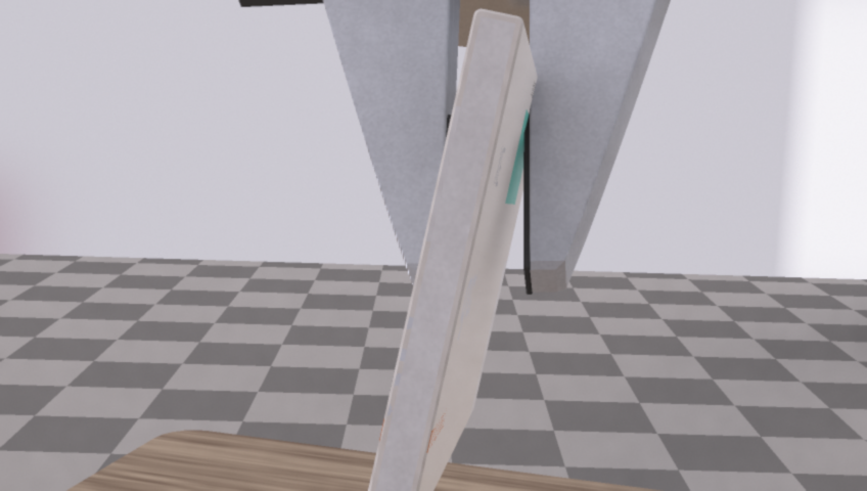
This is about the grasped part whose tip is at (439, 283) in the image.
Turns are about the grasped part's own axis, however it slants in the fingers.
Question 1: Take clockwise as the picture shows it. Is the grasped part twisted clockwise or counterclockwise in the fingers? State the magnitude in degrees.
14.0 degrees clockwise

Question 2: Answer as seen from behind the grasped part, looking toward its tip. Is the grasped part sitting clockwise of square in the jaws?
no

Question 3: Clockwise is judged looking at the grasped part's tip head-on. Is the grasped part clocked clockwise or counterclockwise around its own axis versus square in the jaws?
clockwise

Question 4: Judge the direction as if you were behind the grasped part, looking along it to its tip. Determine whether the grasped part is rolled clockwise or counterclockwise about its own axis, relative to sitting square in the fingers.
counterclockwise
